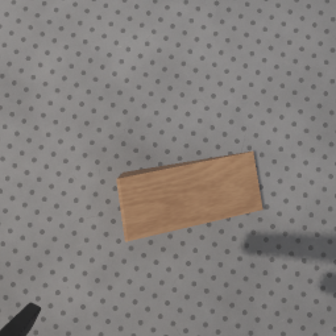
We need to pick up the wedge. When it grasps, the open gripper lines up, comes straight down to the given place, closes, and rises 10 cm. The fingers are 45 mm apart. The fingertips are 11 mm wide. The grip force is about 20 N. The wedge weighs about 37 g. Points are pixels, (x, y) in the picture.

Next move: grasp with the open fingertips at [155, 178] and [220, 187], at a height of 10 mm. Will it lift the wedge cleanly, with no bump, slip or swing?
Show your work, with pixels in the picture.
Way in: a finger hits the wedge at [145, 186].
Answer: No
